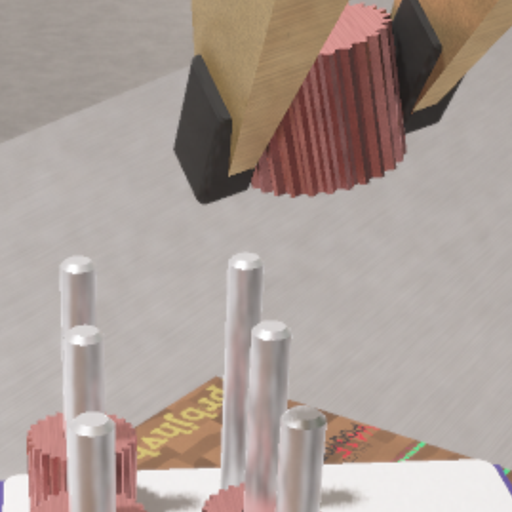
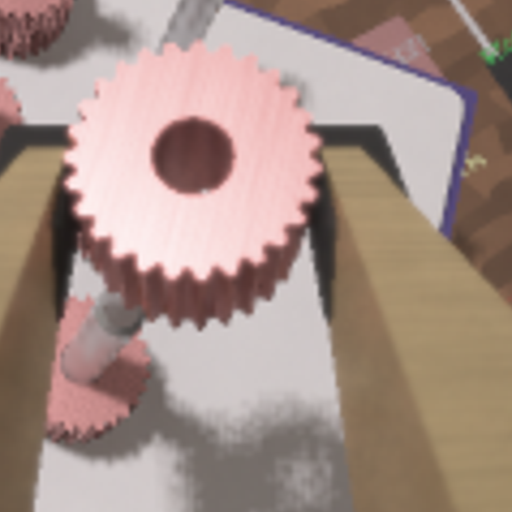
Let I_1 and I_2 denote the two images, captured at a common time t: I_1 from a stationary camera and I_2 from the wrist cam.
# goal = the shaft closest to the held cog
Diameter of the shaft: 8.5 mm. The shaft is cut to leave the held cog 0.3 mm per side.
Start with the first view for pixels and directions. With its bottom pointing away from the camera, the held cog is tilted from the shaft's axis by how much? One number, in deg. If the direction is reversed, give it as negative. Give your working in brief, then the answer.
If it were straight, the held cog would be seen about 73° from end-on
It's seen about 68° from end-on
Its tail end leans 73 - 68 = 5° closer to the camera, so its bottom points farther from the camera
=> 5
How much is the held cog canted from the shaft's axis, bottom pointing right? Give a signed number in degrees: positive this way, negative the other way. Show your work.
Bottom at (325, 162)
10 mm back along its center line: (316, 105)
If it were straight, that would be at (329, 103)
The difference has a component of 12.6 px left
At about 6.11 px/mm, that's 12.6 / 6.11 = 2.1 mm
Its tail end leans asin(2.1 / 10) = 12° that way, so its bottom points right
=> 12
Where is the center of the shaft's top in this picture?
(304, 412)
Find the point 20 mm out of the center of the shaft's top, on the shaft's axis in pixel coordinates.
(311, 312)
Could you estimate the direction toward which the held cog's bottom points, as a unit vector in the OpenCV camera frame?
[0.20, 0.81, 0.55]
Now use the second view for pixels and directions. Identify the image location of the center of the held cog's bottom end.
(193, 222)
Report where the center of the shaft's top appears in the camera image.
(121, 309)
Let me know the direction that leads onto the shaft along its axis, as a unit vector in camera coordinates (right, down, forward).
[-0.22, 0.34, 0.91]
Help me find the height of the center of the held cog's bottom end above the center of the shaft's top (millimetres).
47.3 mm
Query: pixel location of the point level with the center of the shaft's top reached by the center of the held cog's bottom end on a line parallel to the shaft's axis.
(126, 309)
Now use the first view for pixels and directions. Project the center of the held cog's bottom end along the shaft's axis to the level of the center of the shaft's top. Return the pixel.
(307, 412)
